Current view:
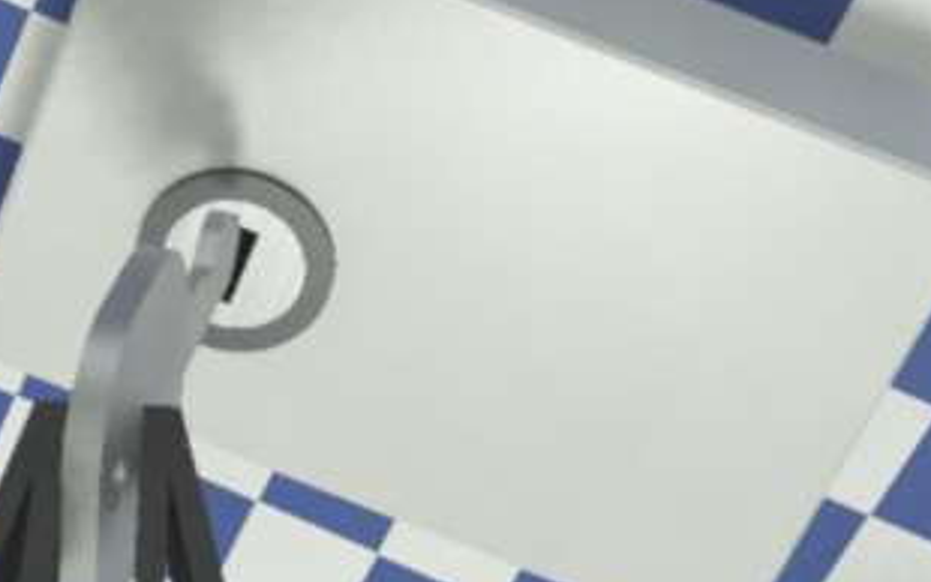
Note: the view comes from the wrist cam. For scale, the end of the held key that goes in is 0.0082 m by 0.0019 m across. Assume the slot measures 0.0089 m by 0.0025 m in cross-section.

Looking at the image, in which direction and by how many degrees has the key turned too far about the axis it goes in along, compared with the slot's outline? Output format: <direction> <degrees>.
counterclockwise 16.9
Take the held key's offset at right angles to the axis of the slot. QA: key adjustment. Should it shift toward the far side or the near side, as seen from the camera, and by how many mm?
Far side, 9.1 mm
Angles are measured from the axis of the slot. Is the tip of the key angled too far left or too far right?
Too far right
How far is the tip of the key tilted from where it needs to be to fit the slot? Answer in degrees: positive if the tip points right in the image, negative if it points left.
+5.3°
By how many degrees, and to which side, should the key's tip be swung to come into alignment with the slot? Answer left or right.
5.3 degrees, left
